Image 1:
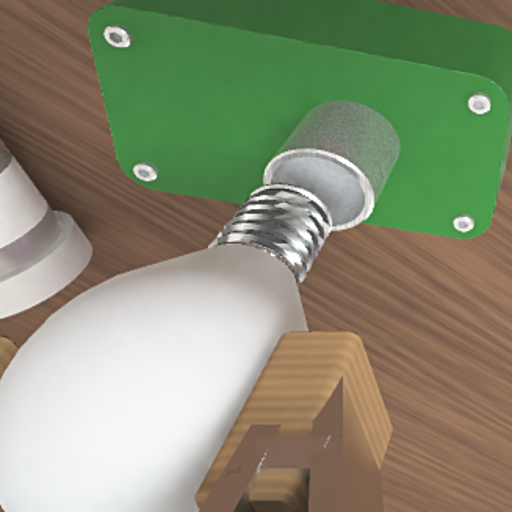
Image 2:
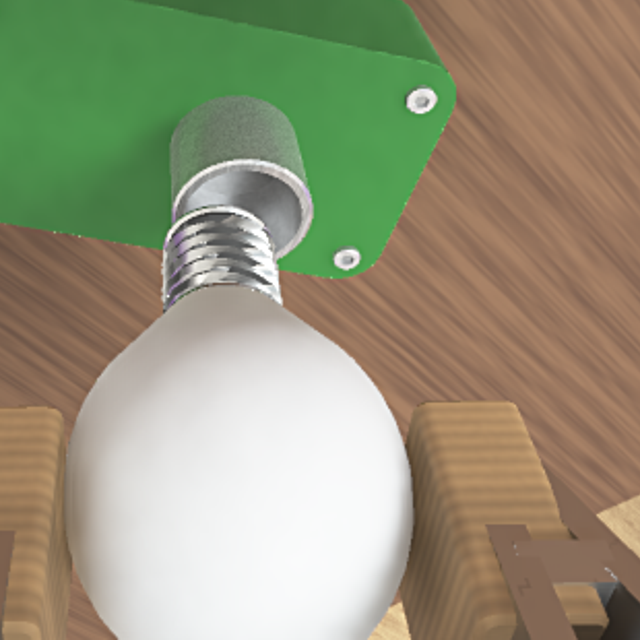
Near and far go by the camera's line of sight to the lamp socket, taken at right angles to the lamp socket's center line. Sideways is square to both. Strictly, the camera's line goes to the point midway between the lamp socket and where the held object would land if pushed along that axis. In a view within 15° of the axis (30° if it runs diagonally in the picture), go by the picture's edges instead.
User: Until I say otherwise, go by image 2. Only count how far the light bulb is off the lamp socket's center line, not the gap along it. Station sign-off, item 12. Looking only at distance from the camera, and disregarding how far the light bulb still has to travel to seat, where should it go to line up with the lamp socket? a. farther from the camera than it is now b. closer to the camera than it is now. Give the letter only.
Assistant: b
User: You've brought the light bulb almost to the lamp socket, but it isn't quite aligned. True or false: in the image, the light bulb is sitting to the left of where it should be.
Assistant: True
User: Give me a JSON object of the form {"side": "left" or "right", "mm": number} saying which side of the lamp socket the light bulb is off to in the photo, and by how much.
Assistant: {"side": "left", "mm": 3.5}
